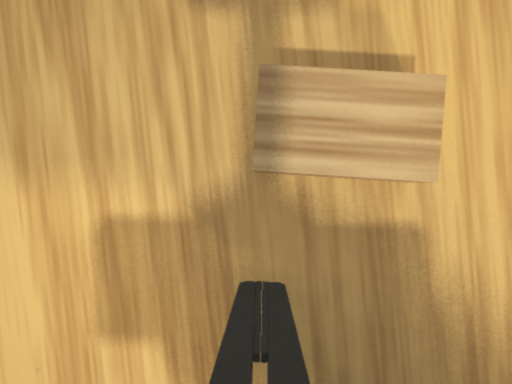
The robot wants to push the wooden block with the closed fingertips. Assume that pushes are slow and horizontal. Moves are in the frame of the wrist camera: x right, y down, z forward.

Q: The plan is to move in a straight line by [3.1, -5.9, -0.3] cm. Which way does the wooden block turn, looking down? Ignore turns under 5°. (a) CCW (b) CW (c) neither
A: c

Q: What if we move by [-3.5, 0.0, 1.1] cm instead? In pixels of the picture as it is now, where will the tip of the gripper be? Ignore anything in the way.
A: [180, 279]
